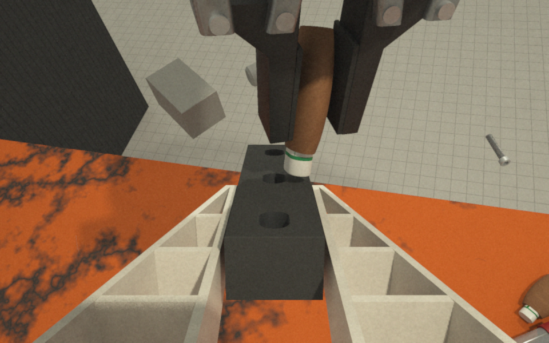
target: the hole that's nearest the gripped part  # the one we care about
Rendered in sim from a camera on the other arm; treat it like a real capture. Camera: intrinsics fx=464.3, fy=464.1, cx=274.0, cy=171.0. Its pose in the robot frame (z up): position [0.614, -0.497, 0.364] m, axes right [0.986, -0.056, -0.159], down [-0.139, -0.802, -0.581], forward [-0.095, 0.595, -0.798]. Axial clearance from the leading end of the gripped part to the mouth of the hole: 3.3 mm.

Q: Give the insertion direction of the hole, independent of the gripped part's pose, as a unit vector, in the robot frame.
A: [-0.16, -0.61, -0.77]

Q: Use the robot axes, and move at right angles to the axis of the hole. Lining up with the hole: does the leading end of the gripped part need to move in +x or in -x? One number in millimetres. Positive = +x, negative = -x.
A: -7

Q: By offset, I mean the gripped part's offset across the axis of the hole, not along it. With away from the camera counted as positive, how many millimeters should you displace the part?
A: 4 mm

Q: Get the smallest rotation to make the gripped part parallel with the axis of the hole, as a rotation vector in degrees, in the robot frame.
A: [1, -5, 4]

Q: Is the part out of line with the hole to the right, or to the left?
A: right

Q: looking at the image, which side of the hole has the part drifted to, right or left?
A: right

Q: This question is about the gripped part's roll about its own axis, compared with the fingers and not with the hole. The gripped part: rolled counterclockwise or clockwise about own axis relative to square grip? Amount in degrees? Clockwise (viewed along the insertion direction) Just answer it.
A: clockwise, 0.2 degrees

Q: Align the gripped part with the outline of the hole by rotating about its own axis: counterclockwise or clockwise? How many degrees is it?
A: clockwise, 15.2 degrees

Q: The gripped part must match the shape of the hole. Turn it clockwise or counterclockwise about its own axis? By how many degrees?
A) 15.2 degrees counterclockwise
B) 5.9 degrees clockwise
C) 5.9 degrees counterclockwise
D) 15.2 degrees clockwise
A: D

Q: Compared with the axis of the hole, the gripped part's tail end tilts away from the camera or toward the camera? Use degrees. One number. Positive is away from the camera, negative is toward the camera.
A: 0.5

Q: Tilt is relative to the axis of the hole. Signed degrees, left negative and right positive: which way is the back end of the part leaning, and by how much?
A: +6.8°

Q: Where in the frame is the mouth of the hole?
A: (274, 178)

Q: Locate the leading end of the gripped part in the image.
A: (296, 171)

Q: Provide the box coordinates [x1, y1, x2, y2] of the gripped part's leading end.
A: [284, 167, 309, 176]

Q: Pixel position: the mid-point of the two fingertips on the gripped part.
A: (307, 123)

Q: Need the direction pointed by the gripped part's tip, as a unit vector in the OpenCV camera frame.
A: [-0.12, 0.96, 0.26]

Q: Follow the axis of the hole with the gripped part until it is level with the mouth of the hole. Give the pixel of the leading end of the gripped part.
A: (296, 182)

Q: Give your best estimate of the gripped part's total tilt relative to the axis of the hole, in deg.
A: 6.8 degrees
